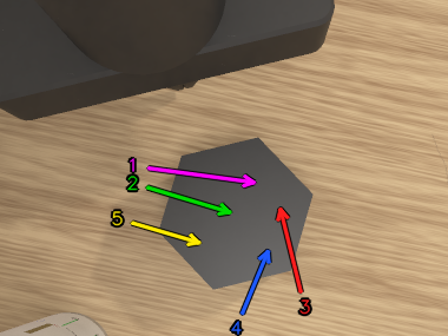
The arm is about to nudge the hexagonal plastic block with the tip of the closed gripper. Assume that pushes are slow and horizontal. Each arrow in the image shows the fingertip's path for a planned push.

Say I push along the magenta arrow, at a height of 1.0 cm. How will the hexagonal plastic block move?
It slides, and turns clockwise by about 45° (seen from above).
